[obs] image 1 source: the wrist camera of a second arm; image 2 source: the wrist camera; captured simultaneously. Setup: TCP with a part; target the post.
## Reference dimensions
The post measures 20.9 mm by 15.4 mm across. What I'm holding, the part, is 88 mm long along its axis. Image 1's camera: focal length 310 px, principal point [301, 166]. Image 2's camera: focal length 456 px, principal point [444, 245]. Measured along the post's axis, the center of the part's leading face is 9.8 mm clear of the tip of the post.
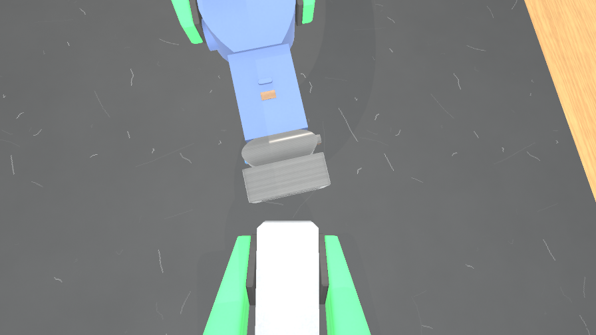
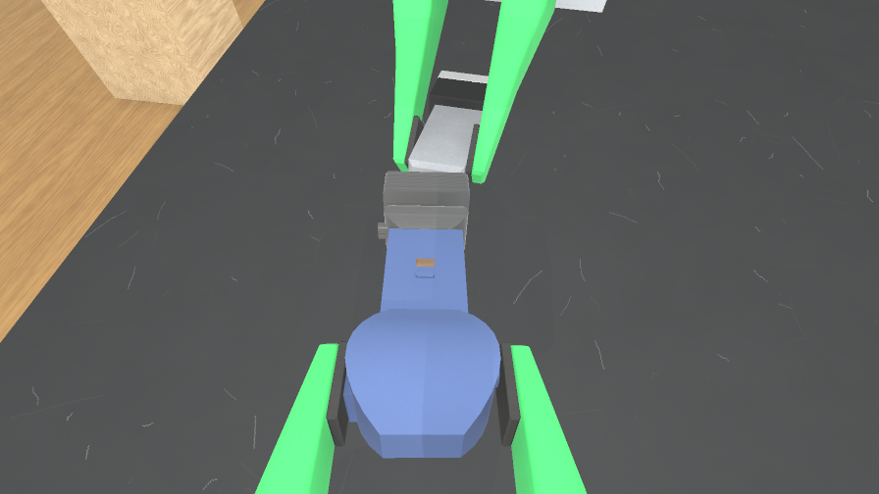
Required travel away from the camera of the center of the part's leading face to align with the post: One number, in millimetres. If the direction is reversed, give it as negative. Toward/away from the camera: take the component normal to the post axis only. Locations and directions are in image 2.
0.1
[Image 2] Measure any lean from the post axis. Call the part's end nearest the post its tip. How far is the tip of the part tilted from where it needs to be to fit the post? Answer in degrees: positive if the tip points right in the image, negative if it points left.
-12.3°
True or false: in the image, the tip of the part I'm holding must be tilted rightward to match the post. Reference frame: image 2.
True
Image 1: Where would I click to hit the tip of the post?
[287, 221]
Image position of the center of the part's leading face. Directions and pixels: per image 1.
[290, 194]
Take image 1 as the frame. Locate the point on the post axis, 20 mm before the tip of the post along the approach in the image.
[288, 167]
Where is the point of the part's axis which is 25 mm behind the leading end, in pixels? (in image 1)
[275, 129]
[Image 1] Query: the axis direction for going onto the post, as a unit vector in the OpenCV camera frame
[0.00, 0.99, -0.12]
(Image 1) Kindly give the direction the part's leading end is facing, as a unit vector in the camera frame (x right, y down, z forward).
[0.22, 0.97, -0.11]
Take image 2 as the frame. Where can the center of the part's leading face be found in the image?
[426, 197]
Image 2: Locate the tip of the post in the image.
[434, 183]
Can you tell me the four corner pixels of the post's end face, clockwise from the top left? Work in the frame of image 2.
[412, 166], [458, 173], [456, 199], [412, 192]
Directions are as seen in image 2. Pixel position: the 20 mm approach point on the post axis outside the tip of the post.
[421, 216]
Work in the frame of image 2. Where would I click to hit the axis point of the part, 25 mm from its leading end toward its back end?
[425, 246]
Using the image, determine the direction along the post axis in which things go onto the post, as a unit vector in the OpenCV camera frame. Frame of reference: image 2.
[0.20, -0.67, 0.71]
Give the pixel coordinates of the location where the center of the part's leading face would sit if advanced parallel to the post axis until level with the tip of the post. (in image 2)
[432, 182]
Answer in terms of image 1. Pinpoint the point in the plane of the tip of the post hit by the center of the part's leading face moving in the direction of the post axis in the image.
[290, 221]
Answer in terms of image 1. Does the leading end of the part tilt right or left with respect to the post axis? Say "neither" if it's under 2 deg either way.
Right
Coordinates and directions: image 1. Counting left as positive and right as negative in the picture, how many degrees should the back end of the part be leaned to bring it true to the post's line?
-12.8°
